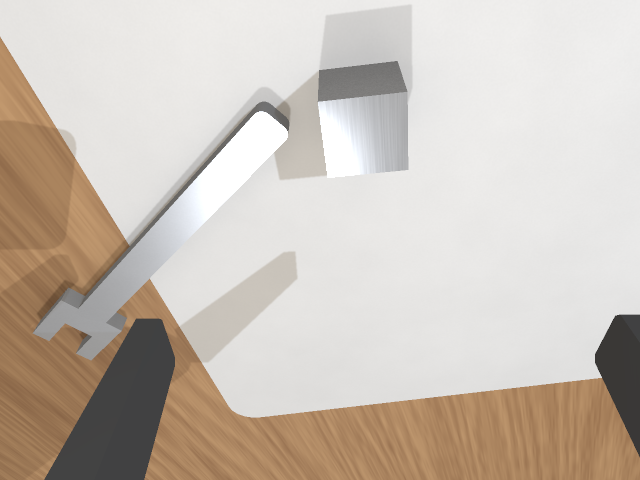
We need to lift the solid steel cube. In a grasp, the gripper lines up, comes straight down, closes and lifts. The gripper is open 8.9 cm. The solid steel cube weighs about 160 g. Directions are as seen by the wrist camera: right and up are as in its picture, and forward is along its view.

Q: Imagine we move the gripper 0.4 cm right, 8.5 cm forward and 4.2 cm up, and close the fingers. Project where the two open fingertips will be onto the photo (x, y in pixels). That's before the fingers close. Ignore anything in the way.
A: (247, 182) and (482, 178)

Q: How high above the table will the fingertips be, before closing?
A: 1.2 cm

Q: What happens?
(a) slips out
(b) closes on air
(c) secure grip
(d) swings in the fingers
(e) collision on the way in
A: b
